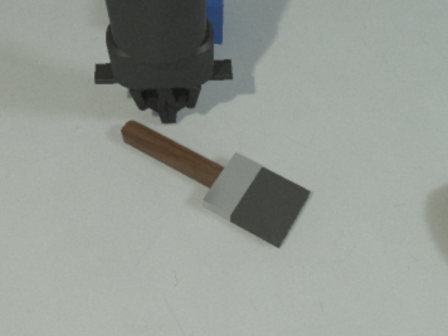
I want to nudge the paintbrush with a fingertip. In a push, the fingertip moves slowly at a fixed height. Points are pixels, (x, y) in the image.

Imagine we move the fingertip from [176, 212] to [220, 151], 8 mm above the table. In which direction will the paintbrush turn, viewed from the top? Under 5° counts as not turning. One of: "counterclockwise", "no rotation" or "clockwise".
clockwise
